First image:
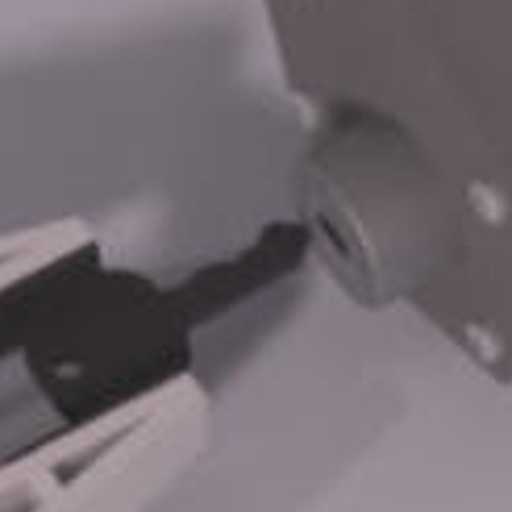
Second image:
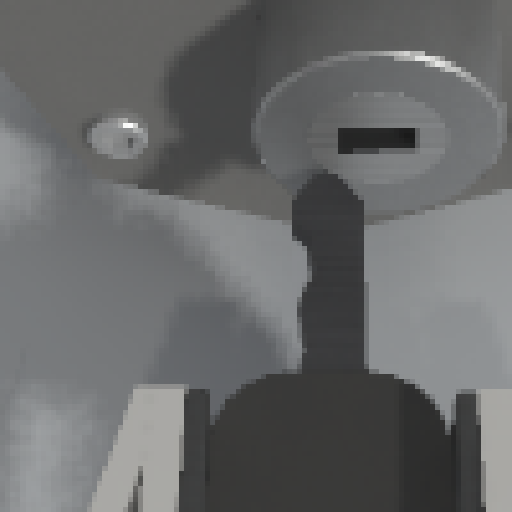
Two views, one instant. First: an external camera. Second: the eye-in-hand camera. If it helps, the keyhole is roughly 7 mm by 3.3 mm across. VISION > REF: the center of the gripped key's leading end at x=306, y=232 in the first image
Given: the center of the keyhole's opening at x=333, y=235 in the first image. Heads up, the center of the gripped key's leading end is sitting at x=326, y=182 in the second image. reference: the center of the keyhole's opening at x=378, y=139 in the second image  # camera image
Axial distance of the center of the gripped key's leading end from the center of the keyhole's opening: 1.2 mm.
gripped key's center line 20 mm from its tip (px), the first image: x=176, y=308
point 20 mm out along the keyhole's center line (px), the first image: x=201, y=309
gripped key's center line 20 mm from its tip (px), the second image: x=328, y=372
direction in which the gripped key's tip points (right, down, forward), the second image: [0.02, -0.82, 0.58]
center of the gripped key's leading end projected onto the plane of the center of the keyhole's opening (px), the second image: x=326, y=172
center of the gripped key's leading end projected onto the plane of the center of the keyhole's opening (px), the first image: x=313, y=228
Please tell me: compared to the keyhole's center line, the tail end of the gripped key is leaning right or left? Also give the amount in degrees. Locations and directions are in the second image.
0.9° right
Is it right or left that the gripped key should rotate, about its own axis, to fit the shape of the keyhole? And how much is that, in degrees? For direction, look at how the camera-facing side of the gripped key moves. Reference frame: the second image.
1.7° left
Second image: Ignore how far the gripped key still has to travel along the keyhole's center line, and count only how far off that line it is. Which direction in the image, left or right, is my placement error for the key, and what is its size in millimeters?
Left, 4.6 mm
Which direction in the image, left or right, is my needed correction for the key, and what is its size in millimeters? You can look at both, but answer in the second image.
Right, 4.6 mm
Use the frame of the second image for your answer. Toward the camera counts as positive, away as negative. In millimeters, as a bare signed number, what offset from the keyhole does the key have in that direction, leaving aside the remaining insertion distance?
-4.6
